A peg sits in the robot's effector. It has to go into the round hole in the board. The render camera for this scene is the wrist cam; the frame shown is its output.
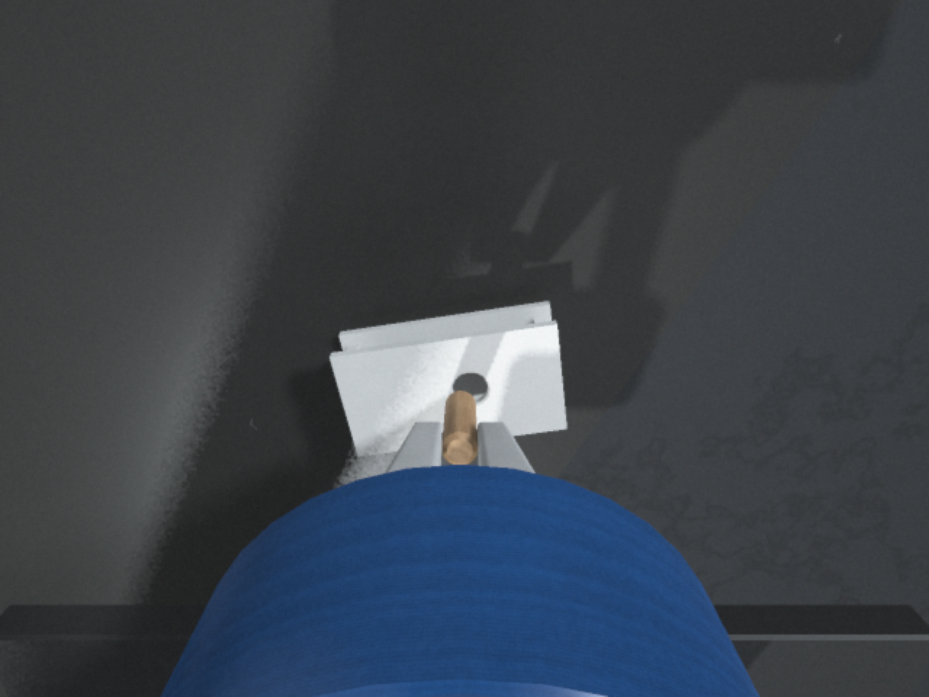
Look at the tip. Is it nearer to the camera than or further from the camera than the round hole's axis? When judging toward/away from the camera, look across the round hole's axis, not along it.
Further

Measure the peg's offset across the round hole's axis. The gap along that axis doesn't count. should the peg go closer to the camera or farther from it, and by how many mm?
closer to the camera, 3 mm

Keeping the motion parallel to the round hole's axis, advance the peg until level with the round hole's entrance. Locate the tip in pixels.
[460, 400]

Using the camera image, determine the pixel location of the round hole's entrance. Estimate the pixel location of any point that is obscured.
[470, 389]

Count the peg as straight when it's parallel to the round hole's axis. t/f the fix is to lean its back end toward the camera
false

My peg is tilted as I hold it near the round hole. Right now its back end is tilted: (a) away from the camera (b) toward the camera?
b

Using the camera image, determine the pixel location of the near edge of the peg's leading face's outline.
[460, 393]

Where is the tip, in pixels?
[460, 403]

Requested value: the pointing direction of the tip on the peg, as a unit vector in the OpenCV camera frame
[0.01, -0.27, 0.96]

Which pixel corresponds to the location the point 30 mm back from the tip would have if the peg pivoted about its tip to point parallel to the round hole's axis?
[460, 472]
